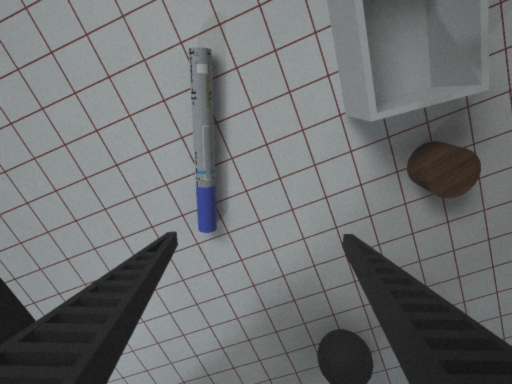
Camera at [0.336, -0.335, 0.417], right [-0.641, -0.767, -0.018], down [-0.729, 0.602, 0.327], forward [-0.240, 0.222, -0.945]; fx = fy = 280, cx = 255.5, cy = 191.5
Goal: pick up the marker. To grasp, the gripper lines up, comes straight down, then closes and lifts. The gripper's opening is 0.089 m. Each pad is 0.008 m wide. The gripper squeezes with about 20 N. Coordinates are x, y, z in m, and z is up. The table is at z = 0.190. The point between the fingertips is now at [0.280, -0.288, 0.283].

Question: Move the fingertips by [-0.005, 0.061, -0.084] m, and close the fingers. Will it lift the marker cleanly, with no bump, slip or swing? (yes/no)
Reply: no

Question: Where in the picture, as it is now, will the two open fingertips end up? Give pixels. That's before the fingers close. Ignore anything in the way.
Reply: [159, 235] and [260, 236]

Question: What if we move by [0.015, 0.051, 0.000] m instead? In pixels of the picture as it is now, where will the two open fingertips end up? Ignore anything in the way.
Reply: [95, 271] and [252, 273]

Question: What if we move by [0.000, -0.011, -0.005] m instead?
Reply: [194, 222] and [357, 224]

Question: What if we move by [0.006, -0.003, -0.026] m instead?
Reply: [186, 209] and [330, 210]

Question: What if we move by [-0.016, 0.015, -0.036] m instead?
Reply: [193, 242] and [323, 243]

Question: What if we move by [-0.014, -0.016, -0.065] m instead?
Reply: [229, 197] and [346, 199]

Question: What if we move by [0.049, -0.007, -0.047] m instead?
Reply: [151, 146] and [288, 147]

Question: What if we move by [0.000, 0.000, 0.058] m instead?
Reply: [130, 319] and [389, 323]

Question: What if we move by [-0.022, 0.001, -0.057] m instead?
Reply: [218, 222] and [337, 223]
